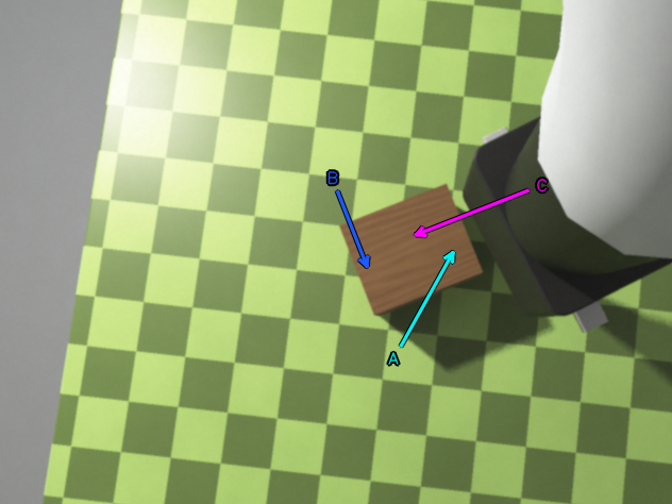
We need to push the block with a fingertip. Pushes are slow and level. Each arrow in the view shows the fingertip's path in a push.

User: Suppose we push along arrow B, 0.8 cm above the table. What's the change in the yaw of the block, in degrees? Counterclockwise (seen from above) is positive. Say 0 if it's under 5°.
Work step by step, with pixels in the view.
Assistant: The push goes from (337, 191) to (366, 266).
In the view, it goes mostly down.
The center of mass is at (411, 253).
The push's line passes left of the center of mass.
Pushing down, left of the center of mass, turns it counterclockwise.
Answer: 34
